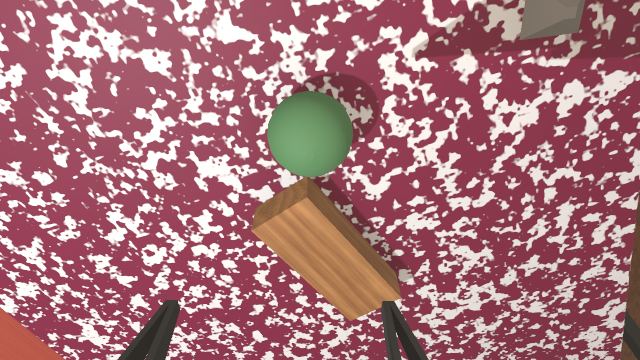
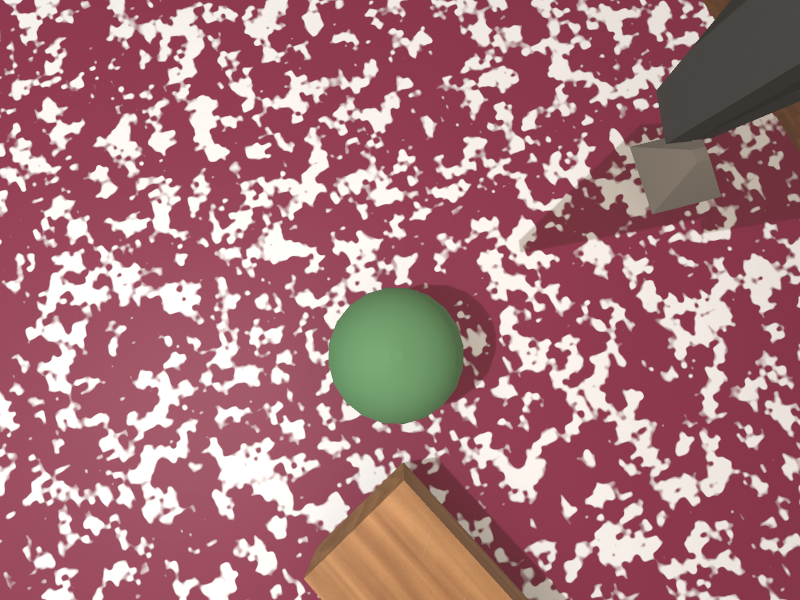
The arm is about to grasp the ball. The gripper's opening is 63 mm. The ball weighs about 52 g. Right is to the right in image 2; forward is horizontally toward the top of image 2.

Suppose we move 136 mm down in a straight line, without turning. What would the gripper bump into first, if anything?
Nothing
